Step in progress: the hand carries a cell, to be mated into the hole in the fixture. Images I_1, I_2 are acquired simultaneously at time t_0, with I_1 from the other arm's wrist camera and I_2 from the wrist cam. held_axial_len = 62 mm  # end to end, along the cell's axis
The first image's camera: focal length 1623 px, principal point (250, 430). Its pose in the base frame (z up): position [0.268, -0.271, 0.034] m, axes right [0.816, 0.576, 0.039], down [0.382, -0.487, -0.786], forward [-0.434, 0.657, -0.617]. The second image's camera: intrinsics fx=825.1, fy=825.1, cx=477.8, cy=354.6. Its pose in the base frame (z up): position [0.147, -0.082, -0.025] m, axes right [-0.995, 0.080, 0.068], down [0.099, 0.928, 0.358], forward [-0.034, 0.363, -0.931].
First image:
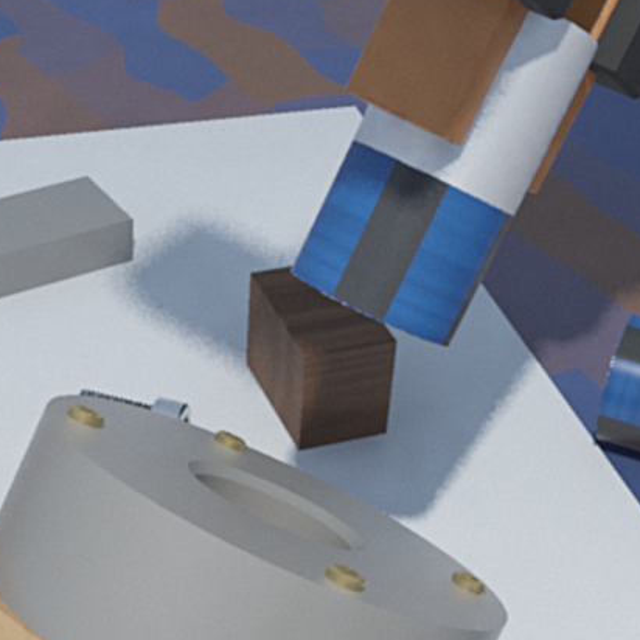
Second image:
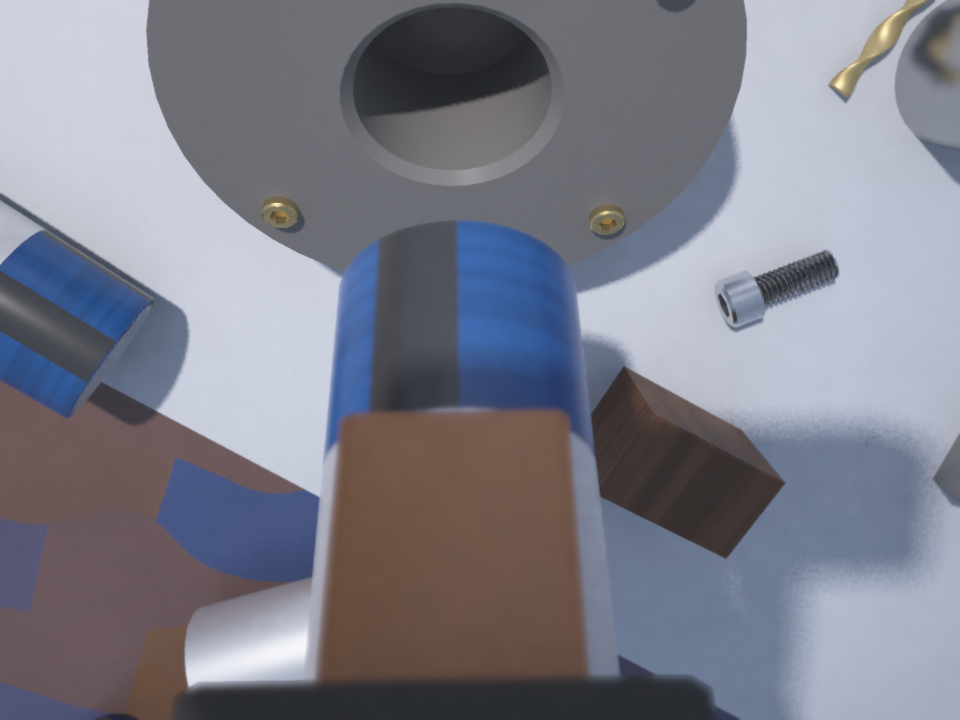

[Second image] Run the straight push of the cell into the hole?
Yes. It's lined up and straight, so guide it straight in.
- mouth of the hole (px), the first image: (276, 504)
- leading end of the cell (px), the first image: (368, 309)
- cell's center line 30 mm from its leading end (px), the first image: (440, 163)
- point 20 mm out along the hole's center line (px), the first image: (321, 410)
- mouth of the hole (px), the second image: (452, 104)
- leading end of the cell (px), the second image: (458, 299)
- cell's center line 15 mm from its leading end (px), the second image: (459, 391)
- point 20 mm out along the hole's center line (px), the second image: (455, 190)
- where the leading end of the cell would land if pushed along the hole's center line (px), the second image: (452, 104)
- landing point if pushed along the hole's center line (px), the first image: (276, 504)
